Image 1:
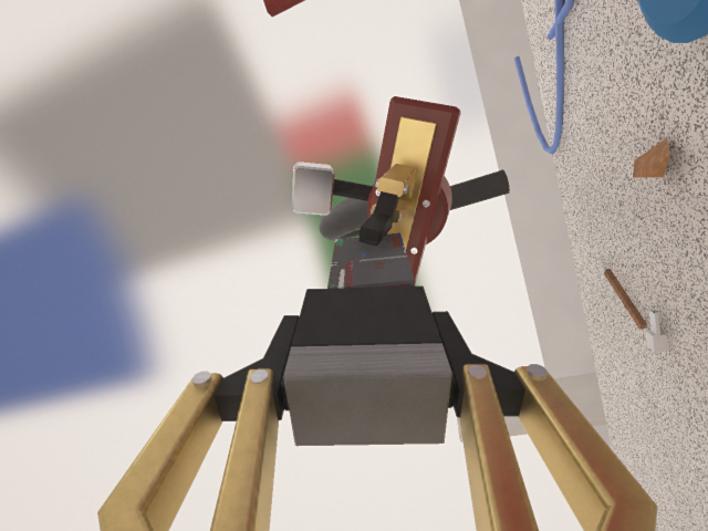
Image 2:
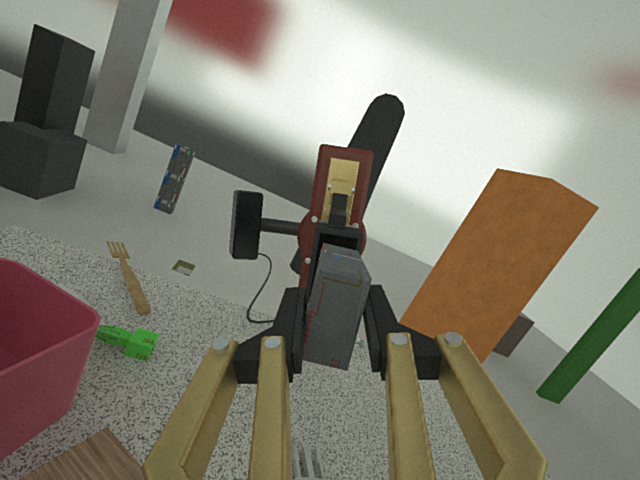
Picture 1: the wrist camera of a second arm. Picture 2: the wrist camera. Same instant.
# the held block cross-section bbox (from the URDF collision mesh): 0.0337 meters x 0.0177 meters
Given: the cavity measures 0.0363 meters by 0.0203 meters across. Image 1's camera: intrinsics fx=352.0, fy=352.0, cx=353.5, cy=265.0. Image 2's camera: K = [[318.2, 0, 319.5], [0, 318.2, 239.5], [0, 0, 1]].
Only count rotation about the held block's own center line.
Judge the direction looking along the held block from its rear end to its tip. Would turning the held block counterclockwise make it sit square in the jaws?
yes
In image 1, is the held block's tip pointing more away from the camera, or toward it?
toward
